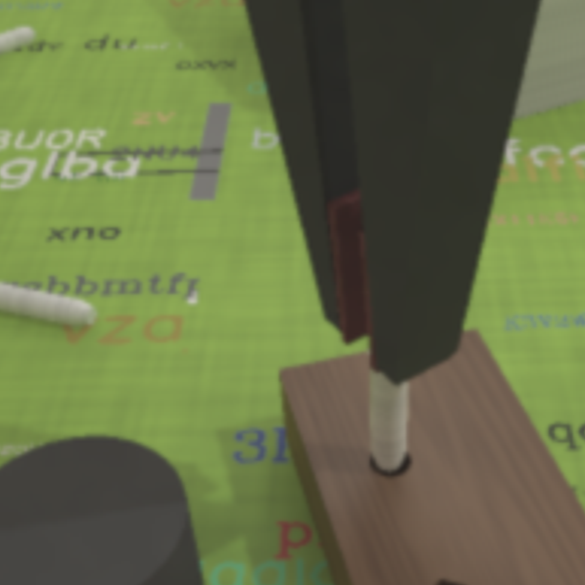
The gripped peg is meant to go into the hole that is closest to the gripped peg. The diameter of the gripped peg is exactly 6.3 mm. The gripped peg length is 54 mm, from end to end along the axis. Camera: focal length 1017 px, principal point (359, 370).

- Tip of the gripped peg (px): (388, 462)
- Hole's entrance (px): (390, 461)
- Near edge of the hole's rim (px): (390, 477)
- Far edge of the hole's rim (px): (390, 445)
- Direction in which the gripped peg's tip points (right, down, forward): [0.02, 0.74, 0.67]
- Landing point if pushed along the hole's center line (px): (388, 462)
